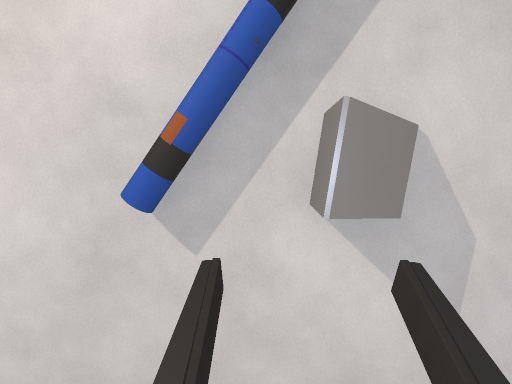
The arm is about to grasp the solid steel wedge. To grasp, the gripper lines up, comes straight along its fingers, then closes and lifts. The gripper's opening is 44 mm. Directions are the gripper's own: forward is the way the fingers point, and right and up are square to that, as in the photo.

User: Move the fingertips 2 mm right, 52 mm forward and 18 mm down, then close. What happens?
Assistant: A finger hits the solid steel wedge on the way in.

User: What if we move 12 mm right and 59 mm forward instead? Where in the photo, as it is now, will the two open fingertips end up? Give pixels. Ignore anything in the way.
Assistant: (267, 170) and (372, 170)
